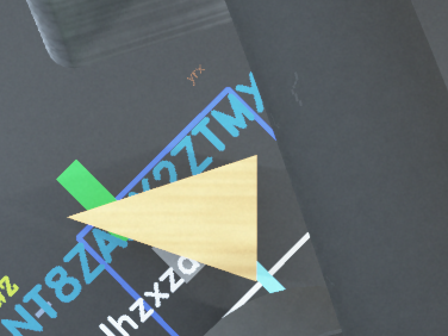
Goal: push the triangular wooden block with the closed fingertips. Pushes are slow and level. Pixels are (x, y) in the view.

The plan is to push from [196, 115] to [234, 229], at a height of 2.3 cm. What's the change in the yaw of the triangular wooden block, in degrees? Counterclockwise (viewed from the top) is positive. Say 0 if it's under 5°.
-44
